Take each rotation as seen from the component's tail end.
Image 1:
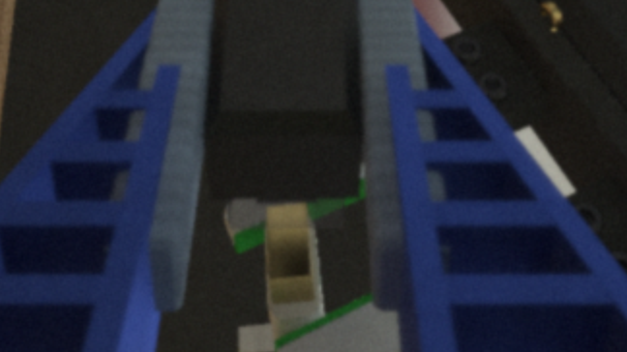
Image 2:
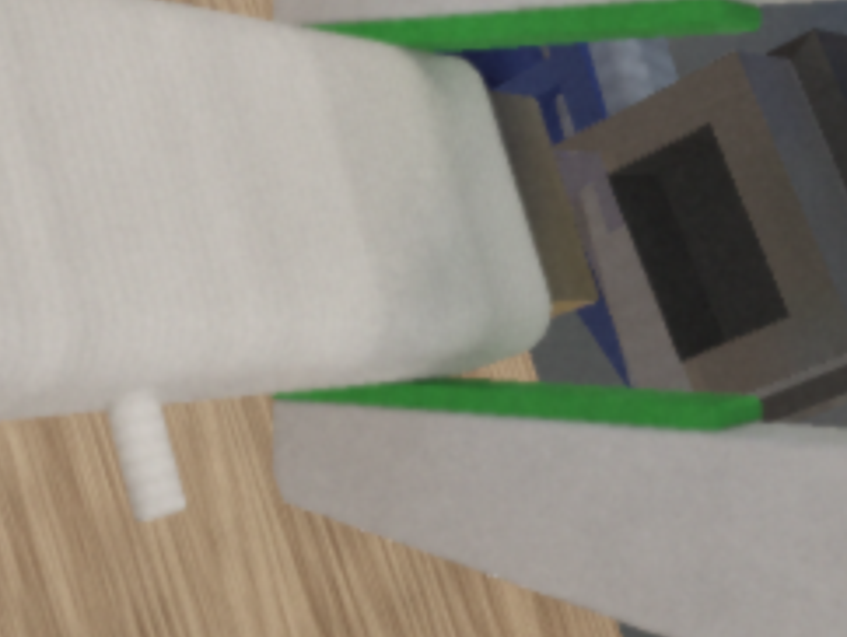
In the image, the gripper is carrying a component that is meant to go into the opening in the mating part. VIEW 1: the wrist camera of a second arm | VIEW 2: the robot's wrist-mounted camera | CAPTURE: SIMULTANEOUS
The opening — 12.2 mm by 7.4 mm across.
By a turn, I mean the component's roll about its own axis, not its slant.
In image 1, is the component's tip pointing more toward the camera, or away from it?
toward
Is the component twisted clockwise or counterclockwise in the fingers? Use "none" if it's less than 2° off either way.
counterclockwise
